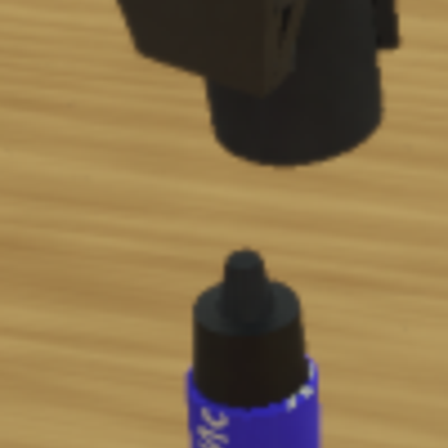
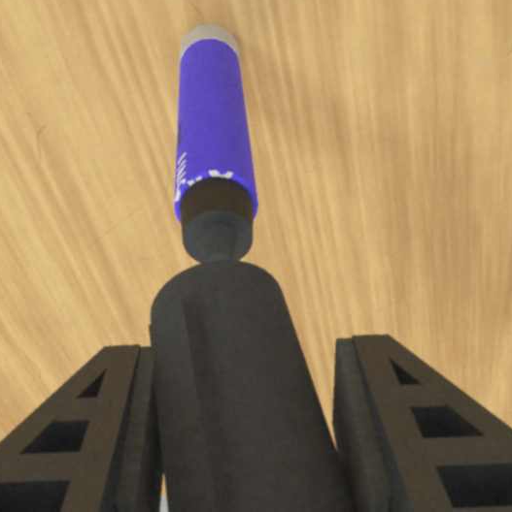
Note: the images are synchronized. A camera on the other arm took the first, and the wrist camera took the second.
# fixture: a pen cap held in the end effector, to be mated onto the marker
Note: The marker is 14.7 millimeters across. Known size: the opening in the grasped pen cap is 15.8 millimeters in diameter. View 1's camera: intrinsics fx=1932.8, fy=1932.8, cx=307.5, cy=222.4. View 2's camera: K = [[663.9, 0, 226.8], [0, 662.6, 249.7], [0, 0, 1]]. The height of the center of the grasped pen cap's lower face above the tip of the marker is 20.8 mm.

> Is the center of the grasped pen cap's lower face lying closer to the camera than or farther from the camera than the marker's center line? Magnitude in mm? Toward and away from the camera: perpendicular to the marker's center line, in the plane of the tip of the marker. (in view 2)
8.2 mm closer
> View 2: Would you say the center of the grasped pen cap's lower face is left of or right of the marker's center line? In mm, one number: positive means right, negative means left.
-0.6
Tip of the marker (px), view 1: (243, 259)
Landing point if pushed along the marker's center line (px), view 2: (214, 225)
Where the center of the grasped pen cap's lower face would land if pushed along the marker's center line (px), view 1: (305, 272)
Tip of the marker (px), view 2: (218, 262)
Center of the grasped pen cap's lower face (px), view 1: (298, 118)
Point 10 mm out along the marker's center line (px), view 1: (239, 187)
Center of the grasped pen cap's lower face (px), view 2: (217, 310)
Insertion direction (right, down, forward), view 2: [-0.04, -0.62, 0.78]
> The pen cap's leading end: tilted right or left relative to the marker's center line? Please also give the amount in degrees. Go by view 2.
7 degrees left
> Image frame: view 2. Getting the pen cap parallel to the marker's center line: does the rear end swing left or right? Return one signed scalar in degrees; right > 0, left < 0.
-7
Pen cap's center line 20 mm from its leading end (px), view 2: (242, 422)
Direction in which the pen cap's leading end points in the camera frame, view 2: [-0.17, -0.63, 0.76]
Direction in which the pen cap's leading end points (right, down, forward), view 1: [0.11, 0.79, 0.60]
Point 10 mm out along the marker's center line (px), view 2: (220, 300)
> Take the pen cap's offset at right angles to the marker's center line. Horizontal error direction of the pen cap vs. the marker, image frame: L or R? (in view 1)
R
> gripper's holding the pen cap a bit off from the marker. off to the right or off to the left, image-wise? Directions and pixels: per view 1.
to the right
